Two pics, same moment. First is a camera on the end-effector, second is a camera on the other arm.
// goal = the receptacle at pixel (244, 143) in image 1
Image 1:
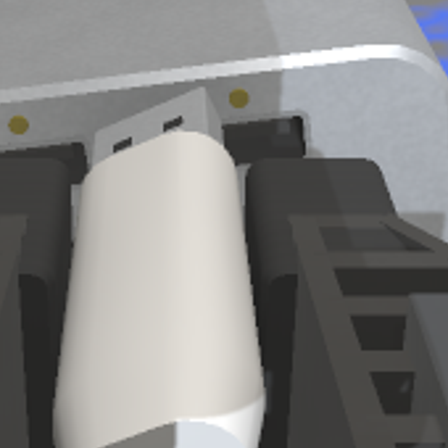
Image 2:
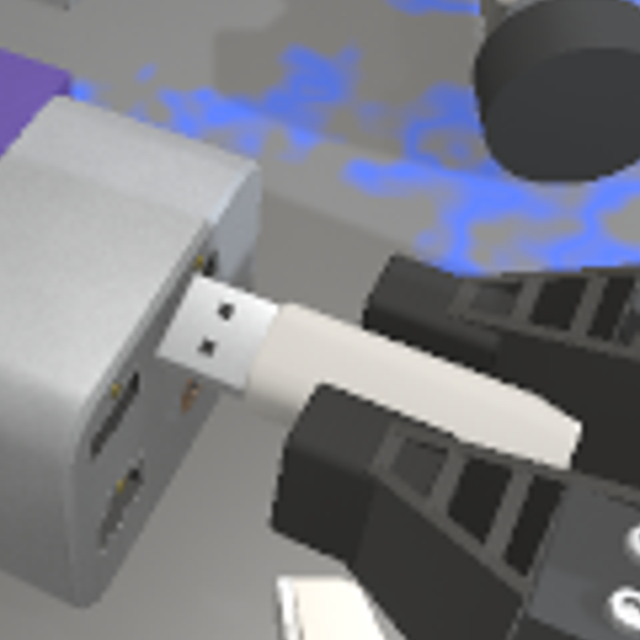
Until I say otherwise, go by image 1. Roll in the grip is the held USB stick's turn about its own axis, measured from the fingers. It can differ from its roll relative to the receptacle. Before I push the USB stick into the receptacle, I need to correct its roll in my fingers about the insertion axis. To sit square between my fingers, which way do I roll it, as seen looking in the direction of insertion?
Clockwise
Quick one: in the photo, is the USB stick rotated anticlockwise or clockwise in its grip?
It's rotated anticlockwise in its grip.
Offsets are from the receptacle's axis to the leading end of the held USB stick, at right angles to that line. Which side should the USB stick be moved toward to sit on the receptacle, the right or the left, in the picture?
right
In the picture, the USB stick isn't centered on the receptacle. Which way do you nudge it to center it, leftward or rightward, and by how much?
Rightward, 8.5 mm
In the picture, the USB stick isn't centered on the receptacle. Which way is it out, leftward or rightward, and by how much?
Leftward, 8.5 mm
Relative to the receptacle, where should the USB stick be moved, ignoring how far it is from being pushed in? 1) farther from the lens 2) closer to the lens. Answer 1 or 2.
1
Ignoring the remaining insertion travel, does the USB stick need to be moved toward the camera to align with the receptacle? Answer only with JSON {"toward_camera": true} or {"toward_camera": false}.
{"toward_camera": false}
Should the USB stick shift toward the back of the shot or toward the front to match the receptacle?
Toward the back
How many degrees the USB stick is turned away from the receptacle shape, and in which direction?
17.5° counterclockwise
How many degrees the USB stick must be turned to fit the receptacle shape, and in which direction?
17.5° clockwise
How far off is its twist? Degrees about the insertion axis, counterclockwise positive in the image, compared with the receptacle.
+17.5
